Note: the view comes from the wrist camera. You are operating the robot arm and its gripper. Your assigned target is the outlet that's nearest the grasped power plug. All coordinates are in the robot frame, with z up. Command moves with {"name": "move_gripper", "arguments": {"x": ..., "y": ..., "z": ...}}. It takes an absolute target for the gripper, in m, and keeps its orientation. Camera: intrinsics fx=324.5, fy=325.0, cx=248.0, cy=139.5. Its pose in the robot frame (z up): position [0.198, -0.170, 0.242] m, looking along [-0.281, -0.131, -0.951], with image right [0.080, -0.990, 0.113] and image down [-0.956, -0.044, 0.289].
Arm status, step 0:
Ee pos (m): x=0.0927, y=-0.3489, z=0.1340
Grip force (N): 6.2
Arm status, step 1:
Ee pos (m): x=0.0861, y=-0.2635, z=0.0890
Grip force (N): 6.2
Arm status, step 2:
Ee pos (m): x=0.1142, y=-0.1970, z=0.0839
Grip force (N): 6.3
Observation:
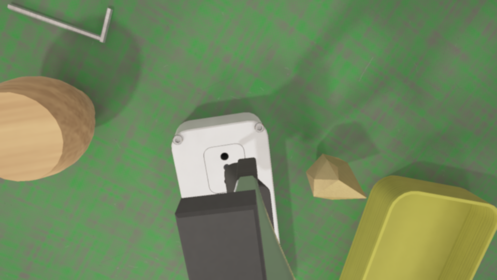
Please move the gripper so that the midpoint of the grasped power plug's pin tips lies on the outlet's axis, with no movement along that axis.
{"name": "move_gripper", "arguments": {"x": 0.1141, "y": -0.1967, "z": 0.0839}}

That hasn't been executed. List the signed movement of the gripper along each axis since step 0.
x=0.0215, y=0.1519, z=-0.0501

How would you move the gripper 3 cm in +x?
{"name": "move_gripper", "arguments": {"x": 0.1442, "y": -0.1970, "z": 0.0839}}
